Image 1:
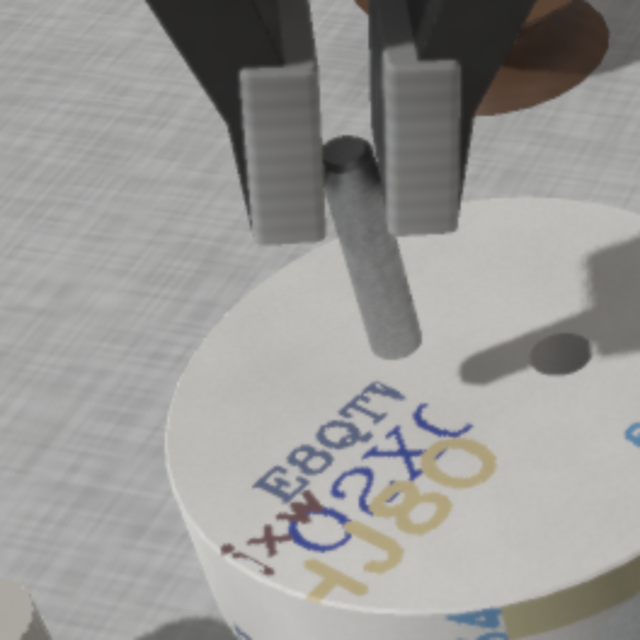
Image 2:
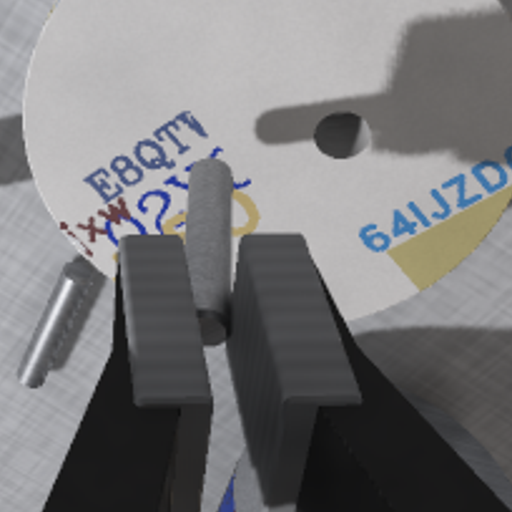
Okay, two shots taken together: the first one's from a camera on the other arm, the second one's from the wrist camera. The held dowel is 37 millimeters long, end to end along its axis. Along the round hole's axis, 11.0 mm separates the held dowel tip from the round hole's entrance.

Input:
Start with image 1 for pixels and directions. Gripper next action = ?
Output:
Tilt the held dowel's rear end 5° away from the viewer, pivoting on its tip. Shift the held dowel 22.6 mm to the right and 2.9 mm away from the viewer. Then guide it straight in.
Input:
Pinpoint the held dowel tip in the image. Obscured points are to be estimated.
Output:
(397,345)
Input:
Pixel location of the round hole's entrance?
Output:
(561,354)
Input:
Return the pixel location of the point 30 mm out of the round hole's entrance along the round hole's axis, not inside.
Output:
(531,196)
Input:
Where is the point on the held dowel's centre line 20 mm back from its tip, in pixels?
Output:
(369,244)
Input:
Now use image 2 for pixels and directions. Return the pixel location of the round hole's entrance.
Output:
(341,135)
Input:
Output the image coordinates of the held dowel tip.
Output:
(210,172)
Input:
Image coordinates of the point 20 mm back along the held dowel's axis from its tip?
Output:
(208,250)
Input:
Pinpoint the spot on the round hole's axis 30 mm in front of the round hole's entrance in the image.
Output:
(365,234)
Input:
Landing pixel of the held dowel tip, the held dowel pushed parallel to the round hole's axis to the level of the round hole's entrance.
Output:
(211,140)
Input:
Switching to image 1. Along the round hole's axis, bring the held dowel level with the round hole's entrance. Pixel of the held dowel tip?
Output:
(412,400)
